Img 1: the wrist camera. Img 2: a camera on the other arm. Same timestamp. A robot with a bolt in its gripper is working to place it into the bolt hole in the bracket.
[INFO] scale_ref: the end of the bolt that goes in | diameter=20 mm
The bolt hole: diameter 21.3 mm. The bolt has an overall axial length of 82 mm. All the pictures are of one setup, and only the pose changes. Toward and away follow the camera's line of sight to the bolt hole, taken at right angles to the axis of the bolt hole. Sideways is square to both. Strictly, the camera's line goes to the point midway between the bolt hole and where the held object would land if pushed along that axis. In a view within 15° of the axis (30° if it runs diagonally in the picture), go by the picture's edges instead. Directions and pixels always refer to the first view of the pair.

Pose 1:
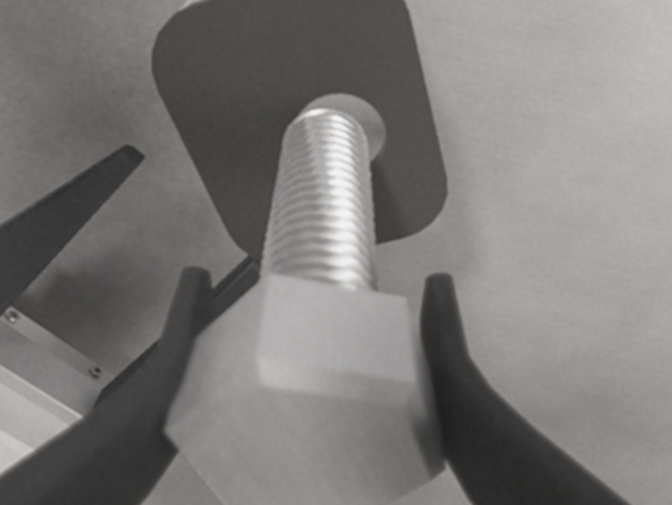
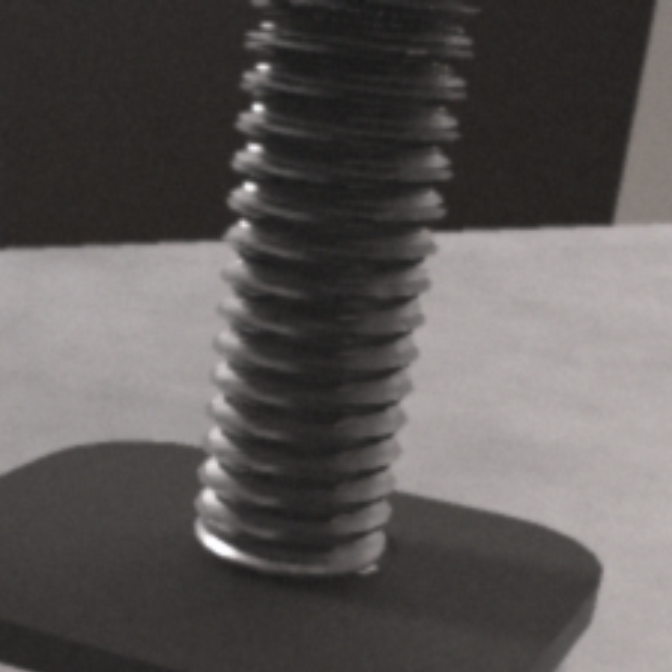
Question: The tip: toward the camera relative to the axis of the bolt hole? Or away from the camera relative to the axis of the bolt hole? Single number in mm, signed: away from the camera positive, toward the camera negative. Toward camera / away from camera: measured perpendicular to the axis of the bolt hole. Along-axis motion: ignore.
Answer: 1.8
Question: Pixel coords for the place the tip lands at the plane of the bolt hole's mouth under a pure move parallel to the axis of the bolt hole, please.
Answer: (325, 145)
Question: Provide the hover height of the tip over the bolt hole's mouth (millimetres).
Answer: 0.6 mm

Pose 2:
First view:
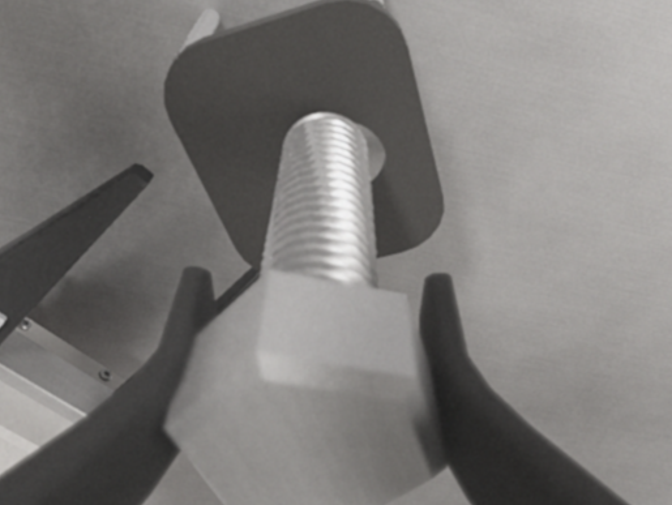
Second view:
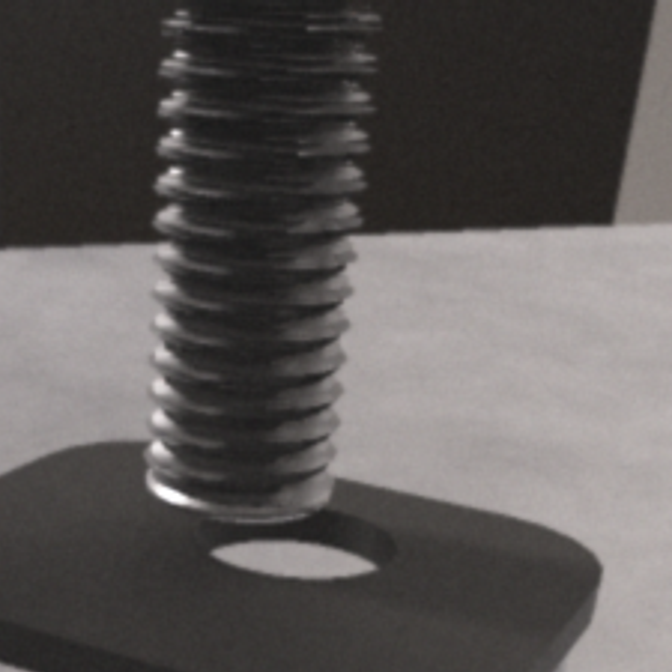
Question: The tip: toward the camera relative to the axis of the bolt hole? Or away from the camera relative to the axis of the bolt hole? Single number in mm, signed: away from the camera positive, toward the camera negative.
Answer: -5.2
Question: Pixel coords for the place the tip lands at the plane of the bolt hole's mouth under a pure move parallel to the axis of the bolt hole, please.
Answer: (326, 142)
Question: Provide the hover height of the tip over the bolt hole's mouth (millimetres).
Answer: 4.3 mm

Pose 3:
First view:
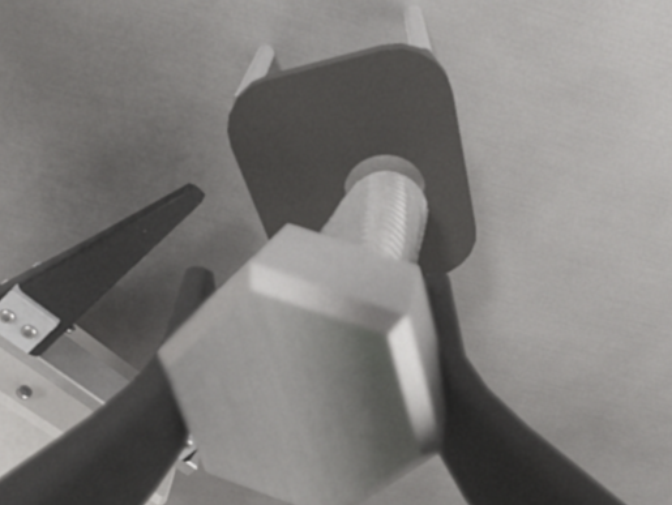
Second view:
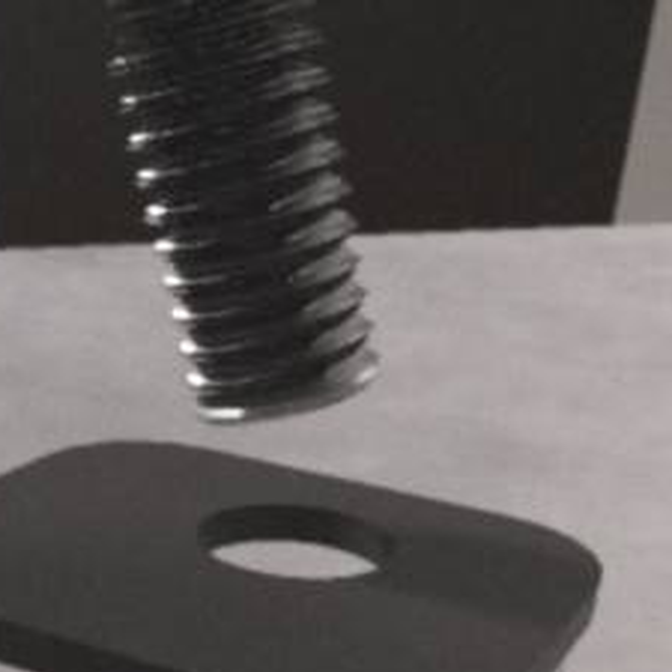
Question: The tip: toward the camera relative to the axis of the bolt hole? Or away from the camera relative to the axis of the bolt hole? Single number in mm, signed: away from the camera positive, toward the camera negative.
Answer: -3.1
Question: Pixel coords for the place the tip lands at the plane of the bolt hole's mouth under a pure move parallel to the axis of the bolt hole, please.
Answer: (386, 181)
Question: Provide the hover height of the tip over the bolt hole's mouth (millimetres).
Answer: 14.2 mm

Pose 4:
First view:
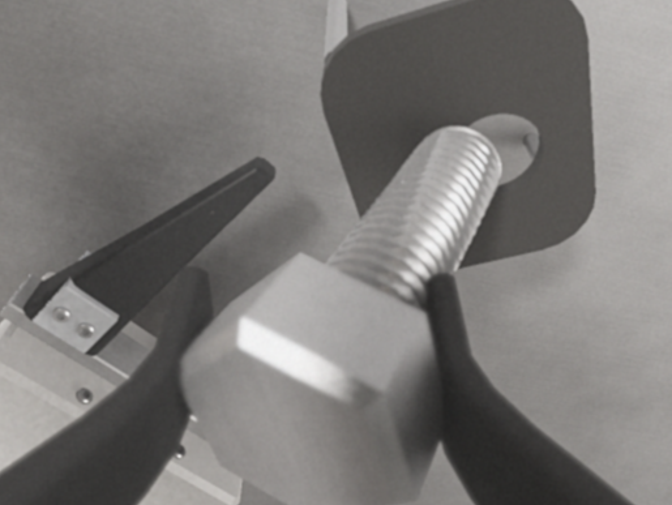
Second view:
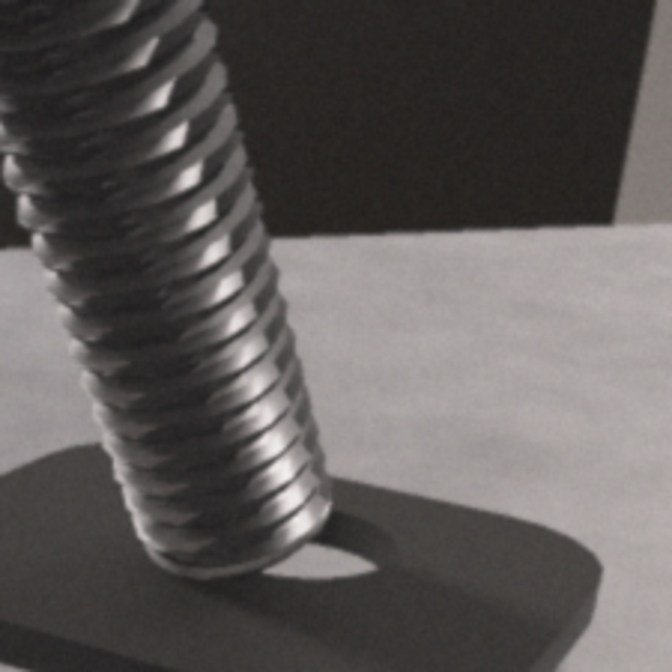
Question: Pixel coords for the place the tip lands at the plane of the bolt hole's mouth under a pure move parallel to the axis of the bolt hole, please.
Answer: (456, 157)
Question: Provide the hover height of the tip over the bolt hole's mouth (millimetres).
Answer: 3.9 mm

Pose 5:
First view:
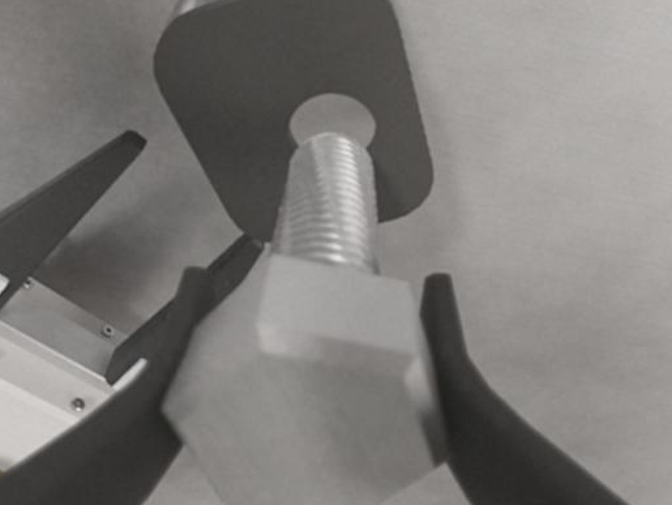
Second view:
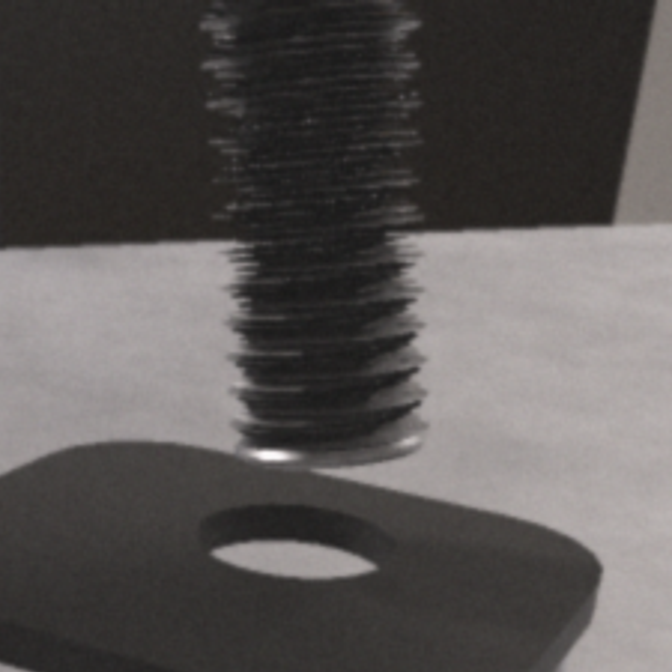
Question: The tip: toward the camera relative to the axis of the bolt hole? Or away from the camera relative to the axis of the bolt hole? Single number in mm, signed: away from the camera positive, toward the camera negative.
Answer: 3.5
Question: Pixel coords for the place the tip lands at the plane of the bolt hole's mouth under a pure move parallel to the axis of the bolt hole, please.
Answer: (332, 146)
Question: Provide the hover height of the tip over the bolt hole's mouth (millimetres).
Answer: 10.4 mm

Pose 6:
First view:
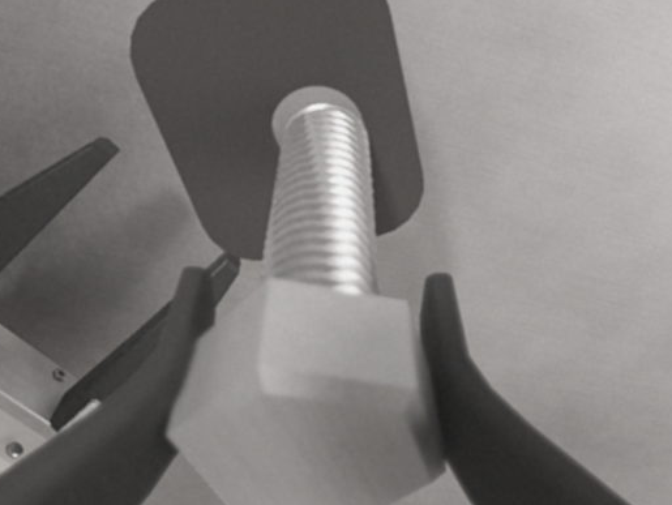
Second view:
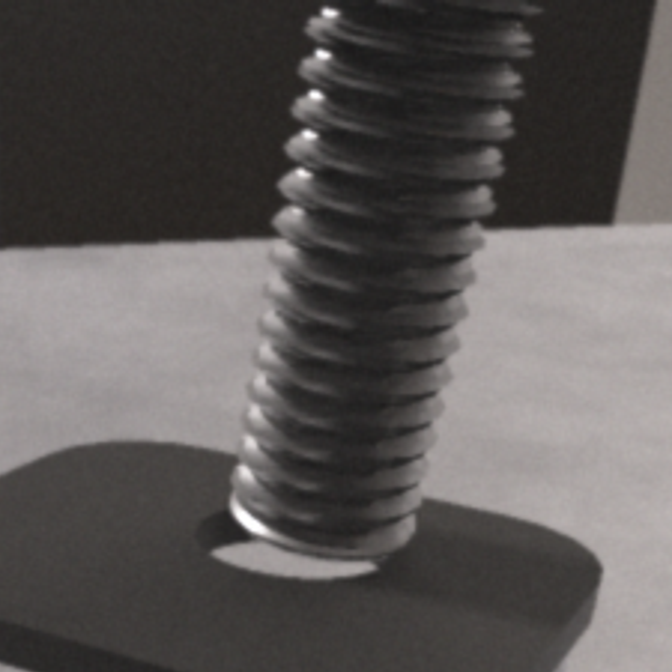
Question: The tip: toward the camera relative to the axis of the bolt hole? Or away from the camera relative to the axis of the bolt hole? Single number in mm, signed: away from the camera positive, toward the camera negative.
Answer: 1.3
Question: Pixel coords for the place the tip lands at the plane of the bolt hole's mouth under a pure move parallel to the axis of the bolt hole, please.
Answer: (325, 138)
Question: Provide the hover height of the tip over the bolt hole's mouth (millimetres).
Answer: 1.8 mm
